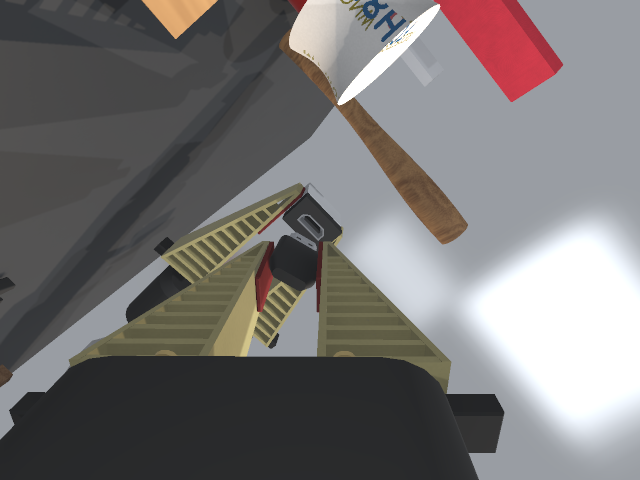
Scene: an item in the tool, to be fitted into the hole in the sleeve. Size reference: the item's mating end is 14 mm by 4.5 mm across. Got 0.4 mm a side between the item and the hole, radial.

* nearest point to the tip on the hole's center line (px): (310, 242)
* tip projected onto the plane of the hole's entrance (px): (306, 224)
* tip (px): (303, 241)
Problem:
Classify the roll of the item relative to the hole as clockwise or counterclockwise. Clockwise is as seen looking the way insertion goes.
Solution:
counterclockwise
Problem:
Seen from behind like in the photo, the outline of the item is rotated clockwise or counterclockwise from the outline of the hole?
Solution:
counterclockwise
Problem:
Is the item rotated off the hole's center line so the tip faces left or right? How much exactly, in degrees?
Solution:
right, 5 deg
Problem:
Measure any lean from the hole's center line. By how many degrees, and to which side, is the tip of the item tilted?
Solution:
5° to the right
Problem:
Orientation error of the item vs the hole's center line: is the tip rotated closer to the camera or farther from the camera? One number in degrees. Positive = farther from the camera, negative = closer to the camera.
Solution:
-6
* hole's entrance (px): (312, 226)
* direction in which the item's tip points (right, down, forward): [0.10, -0.44, 0.89]
